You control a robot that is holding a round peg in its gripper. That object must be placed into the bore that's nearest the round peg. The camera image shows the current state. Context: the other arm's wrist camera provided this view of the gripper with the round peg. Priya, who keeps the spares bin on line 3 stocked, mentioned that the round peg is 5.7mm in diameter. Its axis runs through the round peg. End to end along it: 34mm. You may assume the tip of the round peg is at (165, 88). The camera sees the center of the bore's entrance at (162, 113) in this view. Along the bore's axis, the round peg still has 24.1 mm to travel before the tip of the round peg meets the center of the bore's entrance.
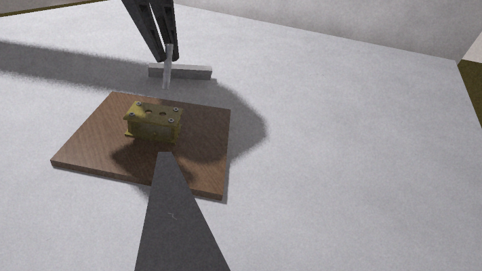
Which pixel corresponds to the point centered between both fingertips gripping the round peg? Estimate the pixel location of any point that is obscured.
(168, 60)
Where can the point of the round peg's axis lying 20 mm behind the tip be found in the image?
(167, 62)
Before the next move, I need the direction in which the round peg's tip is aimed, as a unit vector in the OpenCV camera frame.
[-0.10, 0.88, 0.46]
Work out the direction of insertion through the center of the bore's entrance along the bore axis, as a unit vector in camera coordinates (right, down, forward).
[-0.05, 0.80, 0.60]
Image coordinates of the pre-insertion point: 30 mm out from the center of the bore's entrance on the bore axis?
(163, 80)
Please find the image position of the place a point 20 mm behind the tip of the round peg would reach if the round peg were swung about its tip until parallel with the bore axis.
(166, 64)
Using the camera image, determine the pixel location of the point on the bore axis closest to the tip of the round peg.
(163, 87)
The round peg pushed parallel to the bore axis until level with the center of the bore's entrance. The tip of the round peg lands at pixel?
(164, 114)
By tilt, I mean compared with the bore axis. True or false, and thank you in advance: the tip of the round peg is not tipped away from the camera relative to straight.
True
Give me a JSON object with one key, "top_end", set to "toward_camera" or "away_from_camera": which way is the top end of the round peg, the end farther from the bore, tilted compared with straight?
{"top_end": "away_from_camera"}
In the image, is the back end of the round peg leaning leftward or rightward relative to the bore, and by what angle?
Rightward, 3.3°
